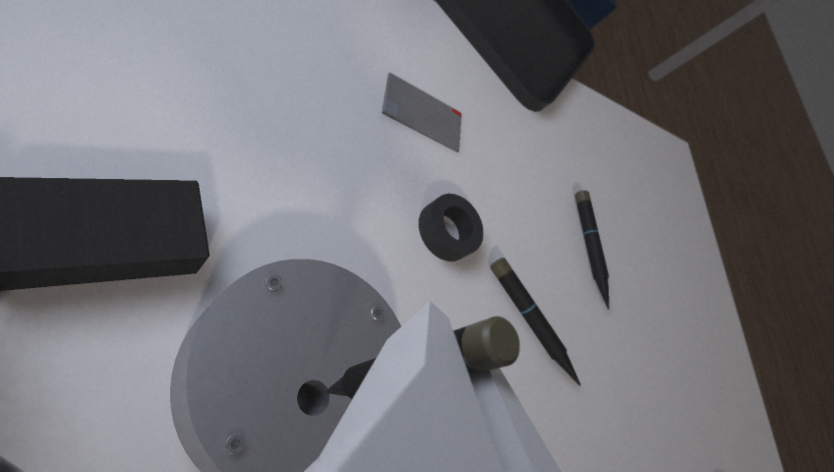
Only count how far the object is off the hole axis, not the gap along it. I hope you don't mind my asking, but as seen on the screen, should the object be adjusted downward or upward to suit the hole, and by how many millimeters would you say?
Downward, 0.7 mm
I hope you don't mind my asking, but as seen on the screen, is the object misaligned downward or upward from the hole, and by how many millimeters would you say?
Upward, 0.7 mm
